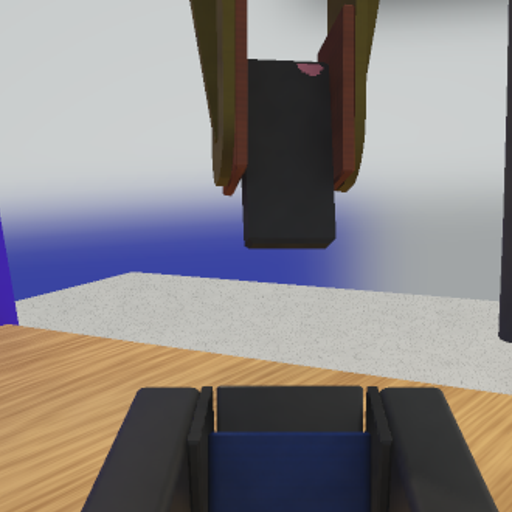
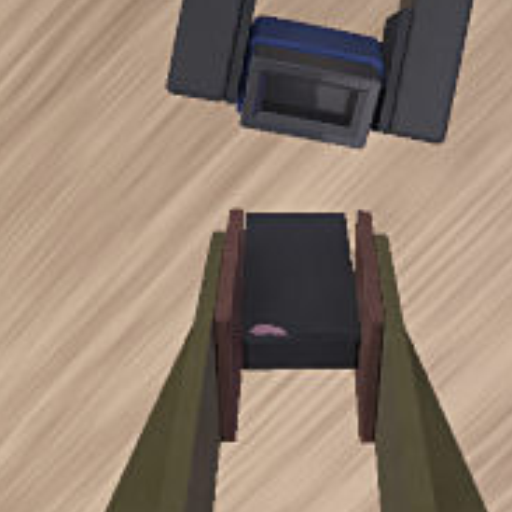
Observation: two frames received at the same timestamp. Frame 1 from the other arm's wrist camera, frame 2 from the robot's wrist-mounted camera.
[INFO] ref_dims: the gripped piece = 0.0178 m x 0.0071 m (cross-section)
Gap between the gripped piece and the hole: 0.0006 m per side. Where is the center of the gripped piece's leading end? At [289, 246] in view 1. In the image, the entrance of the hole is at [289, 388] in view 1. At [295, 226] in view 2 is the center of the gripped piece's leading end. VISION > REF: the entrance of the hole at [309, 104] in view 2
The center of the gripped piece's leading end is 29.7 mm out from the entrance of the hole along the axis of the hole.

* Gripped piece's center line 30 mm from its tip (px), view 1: [283, 99]
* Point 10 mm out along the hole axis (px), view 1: [289, 335]
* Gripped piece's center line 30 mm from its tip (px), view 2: [300, 328]
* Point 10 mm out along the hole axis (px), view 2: [309, 125]
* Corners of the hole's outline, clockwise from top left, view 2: [267, 78], [359, 95], [350, 131], [260, 114]
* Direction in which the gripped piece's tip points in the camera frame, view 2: [-0.05, -0.61, 0.79]
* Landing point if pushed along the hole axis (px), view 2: [298, 154]
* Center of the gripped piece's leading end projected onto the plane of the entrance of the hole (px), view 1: [289, 391]
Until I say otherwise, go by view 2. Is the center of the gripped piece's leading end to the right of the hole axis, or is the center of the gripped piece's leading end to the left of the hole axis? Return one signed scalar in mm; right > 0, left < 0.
-2.1
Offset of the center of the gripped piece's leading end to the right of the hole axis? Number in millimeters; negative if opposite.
-2.1
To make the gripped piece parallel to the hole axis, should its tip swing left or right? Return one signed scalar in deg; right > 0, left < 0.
2
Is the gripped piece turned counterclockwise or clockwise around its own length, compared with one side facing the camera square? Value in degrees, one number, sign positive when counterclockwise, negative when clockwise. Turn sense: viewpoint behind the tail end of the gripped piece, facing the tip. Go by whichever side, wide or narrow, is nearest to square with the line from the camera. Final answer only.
-3
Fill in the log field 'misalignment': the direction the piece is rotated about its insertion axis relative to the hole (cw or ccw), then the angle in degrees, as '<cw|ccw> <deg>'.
ccw 11
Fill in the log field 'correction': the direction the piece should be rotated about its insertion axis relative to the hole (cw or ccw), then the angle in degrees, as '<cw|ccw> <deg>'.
cw 11
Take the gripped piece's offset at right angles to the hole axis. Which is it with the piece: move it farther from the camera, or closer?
Move it closer to the camera, 11.4 mm.
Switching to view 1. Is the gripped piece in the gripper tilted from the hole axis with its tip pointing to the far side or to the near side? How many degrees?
0°
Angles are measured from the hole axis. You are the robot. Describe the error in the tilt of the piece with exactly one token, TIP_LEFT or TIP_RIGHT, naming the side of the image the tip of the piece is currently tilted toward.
TIP_RIGHT
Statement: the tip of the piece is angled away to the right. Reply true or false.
true
